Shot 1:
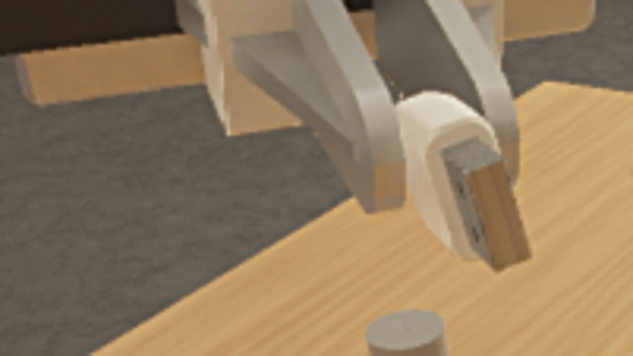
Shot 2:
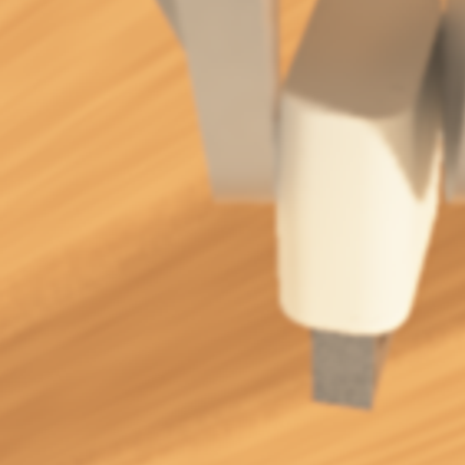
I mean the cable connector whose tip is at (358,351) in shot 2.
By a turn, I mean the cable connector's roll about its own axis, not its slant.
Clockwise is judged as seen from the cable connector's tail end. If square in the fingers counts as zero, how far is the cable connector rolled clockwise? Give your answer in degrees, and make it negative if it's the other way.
12
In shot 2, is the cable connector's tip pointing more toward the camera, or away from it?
Away
